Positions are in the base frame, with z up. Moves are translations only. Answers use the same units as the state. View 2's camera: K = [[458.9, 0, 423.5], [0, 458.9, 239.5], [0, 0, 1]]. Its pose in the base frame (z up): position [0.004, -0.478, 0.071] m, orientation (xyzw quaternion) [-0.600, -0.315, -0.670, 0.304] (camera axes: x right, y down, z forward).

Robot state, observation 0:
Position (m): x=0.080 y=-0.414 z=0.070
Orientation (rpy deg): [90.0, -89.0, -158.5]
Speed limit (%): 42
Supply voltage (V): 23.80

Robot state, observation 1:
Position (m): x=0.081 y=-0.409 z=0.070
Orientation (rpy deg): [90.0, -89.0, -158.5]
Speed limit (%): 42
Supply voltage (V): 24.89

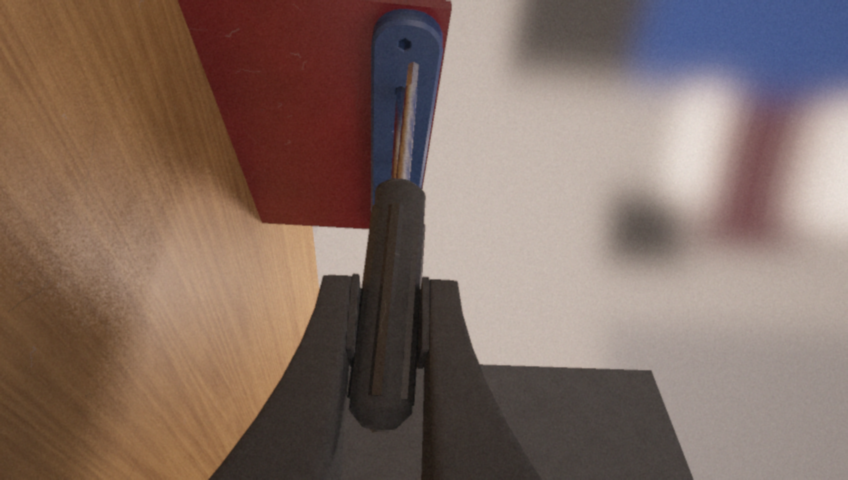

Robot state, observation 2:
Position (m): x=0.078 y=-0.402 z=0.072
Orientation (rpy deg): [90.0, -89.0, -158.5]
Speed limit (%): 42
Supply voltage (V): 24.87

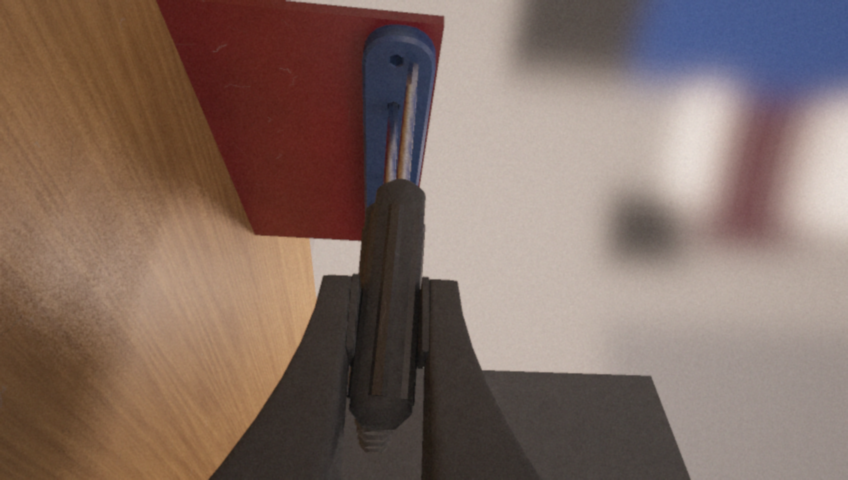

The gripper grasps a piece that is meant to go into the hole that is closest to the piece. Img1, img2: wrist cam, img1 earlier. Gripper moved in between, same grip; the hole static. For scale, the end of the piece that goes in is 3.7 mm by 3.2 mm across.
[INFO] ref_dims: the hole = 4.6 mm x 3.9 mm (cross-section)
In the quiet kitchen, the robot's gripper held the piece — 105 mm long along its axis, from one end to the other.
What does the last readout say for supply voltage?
24.87 V
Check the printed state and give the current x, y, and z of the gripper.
x=0.078 y=-0.402 z=0.072
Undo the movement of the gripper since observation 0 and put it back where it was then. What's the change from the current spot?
x=0.002 y=-0.012 z=-0.002
